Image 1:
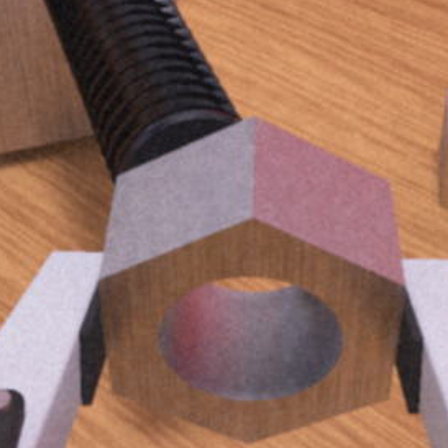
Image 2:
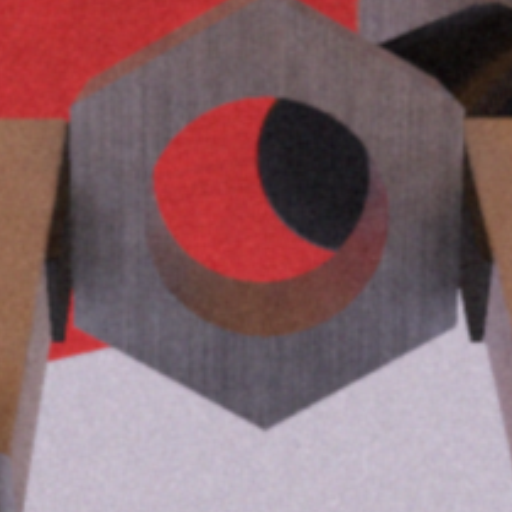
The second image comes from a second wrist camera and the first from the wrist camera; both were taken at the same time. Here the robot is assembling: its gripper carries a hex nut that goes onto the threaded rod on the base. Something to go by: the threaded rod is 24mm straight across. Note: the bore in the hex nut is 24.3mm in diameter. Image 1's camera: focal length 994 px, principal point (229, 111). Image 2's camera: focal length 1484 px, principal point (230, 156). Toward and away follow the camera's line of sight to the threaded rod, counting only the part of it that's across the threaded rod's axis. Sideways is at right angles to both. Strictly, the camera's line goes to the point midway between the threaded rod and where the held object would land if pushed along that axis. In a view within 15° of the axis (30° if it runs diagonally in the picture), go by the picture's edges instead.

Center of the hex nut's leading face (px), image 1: (252, 234)
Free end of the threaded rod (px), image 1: (189, 174)
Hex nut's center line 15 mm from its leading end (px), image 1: (251, 311)
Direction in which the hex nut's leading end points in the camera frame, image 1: [0.03, -0.59, 0.80]
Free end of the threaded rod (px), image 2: (343, 162)
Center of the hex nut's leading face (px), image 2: (261, 177)
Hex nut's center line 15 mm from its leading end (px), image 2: (264, 206)
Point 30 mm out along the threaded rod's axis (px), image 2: (261, 215)
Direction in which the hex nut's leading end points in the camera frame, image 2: [0.00, -0.19, 0.98]
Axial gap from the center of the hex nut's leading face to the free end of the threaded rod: 15.4 mm
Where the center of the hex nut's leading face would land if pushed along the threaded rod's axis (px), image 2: (303, 153)
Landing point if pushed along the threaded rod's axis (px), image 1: (219, 171)
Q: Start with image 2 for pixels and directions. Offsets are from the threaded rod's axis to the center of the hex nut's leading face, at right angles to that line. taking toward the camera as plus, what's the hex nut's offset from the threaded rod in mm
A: -3.8 mm
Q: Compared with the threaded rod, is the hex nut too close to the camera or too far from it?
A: Too far
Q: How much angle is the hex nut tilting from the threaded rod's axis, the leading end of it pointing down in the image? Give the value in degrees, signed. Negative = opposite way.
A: -11
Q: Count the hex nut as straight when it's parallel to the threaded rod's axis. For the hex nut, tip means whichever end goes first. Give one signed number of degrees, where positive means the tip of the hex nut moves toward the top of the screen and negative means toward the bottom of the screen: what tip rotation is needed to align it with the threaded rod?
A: -11
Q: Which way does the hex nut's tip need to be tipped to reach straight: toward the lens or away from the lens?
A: Toward the lens, by 17°.
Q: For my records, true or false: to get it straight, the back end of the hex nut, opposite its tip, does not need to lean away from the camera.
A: False
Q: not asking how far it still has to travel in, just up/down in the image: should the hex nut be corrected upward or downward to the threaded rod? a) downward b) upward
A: a
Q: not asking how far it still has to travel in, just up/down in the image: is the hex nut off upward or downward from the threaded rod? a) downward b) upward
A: b
